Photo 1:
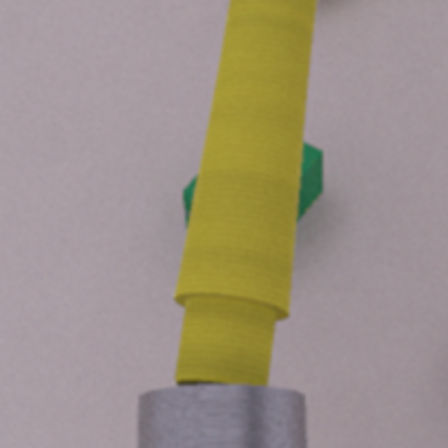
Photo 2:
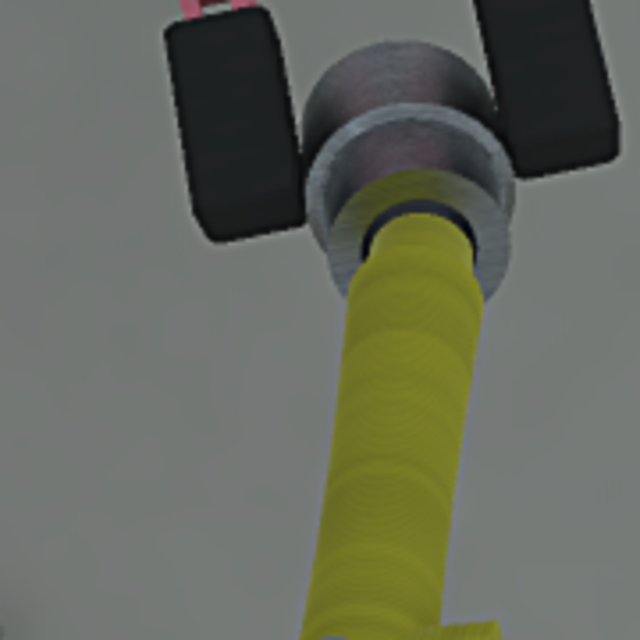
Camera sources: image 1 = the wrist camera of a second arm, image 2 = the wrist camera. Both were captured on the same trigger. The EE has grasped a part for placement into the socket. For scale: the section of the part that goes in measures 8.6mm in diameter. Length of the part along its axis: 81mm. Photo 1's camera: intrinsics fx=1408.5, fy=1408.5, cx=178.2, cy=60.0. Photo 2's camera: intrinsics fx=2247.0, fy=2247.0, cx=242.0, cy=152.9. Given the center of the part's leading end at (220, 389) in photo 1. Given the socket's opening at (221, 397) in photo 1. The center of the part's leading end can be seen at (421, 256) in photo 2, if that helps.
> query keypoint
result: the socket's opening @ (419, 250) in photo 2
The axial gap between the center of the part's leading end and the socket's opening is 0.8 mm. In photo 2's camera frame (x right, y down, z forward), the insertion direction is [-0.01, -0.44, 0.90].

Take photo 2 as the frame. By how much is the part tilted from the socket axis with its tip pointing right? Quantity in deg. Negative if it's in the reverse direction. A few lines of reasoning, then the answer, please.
Tip at (421, 256)
30 mm back along its center line: (393, 467)
If it were straight, that would be at (455, 460)
The difference has a component of 63.1 px left
At about 14.14 px/mm, that's 63.1 / 14.14 = 4.5 mm
Its rear end leans asin(4.5 / 30) = 9° that way, so its tip points right
So: 9

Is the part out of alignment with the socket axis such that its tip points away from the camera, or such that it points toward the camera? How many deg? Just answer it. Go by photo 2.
0°
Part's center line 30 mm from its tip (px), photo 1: (261, 84)
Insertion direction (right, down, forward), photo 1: [0.00, 0.93, -0.37]
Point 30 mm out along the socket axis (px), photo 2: (452, 453)
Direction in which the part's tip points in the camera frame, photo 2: [0.14, -0.46, 0.88]
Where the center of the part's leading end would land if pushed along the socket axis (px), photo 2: (421, 251)
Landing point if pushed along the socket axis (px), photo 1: (220, 398)

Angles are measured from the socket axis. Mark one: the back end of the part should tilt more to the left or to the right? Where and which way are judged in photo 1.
left

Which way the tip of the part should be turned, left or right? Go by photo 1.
It should be turned to the right.
